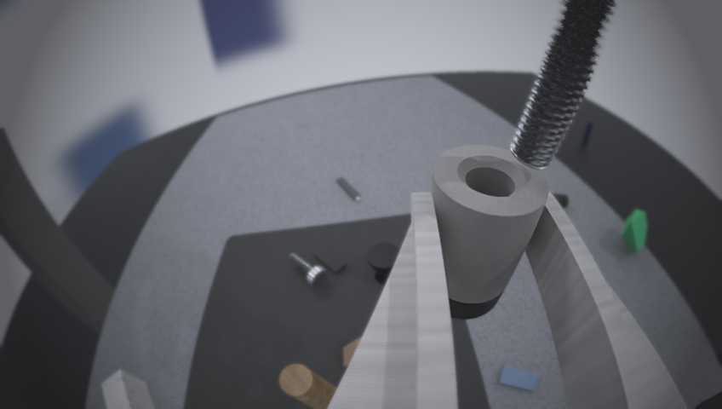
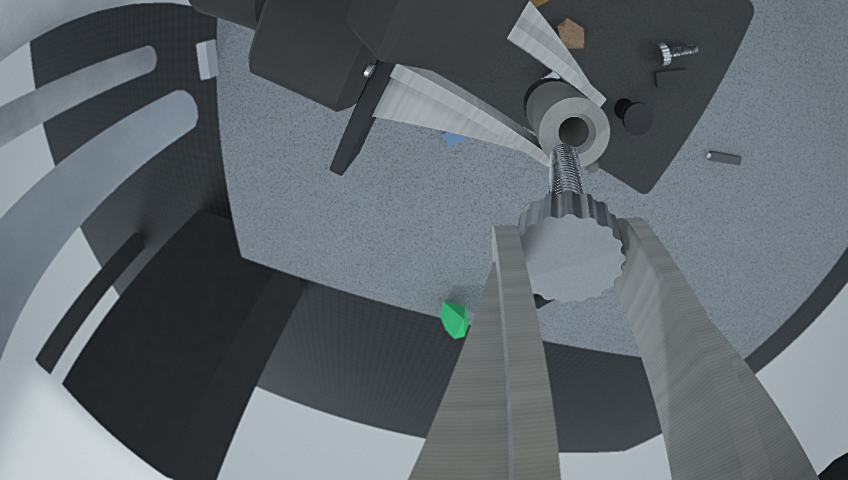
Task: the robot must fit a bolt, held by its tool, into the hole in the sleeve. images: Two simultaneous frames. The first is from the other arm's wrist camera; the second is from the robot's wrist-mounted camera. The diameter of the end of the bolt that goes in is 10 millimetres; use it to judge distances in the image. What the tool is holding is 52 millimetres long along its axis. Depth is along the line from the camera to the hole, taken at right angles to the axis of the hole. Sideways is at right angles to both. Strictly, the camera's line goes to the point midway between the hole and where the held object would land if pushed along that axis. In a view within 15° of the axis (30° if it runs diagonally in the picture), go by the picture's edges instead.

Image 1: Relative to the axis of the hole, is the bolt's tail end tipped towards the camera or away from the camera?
towards
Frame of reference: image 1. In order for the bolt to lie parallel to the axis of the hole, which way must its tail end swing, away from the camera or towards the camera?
away
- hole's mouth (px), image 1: (492, 173)
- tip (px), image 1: (529, 155)
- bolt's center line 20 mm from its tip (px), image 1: (566, 69)
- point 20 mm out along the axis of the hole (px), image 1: (505, 81)
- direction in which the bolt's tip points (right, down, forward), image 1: [-0.02, 0.64, 0.76]
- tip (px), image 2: (564, 156)
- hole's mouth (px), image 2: (575, 134)
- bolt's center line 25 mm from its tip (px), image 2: (566, 194)
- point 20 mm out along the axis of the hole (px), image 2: (593, 157)
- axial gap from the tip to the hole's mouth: 4.7 mm
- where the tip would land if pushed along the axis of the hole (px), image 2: (561, 151)
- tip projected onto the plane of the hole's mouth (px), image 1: (524, 173)
